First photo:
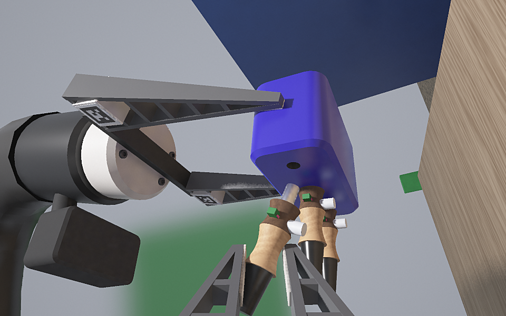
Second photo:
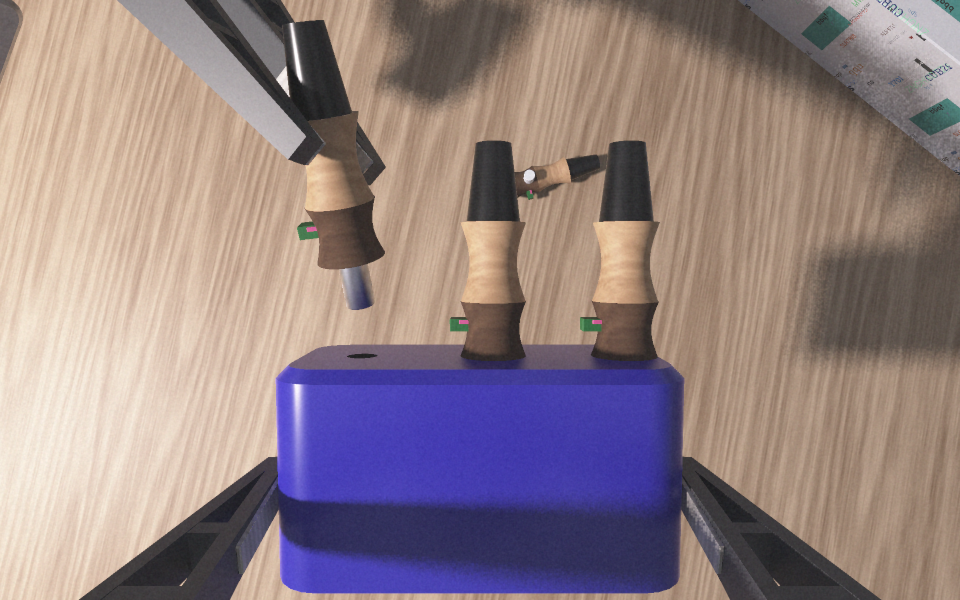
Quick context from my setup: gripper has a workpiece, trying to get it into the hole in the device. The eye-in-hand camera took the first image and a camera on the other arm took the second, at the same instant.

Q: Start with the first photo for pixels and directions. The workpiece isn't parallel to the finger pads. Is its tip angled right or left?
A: right

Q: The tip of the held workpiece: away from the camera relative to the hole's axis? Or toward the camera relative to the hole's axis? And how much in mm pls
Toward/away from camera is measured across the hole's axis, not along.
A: 0 mm

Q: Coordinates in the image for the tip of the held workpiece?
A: (293, 186)

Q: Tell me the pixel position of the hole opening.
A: (293, 165)

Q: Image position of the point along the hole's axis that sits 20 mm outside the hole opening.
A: (293, 214)

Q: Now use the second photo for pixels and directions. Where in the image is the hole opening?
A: (362, 355)

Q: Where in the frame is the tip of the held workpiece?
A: (361, 304)

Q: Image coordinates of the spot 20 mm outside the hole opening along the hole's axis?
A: (360, 242)

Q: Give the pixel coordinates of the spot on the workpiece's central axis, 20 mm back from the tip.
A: (338, 193)

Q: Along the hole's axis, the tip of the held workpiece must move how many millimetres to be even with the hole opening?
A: 9 mm

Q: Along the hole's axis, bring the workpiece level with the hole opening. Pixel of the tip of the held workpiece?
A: (361, 355)

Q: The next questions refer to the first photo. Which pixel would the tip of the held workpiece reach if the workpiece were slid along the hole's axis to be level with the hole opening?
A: (293, 165)

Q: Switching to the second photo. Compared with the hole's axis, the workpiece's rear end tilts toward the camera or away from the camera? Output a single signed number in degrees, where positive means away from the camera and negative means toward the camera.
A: -17

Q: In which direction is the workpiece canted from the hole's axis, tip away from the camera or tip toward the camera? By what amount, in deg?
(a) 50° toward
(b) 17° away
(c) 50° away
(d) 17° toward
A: b
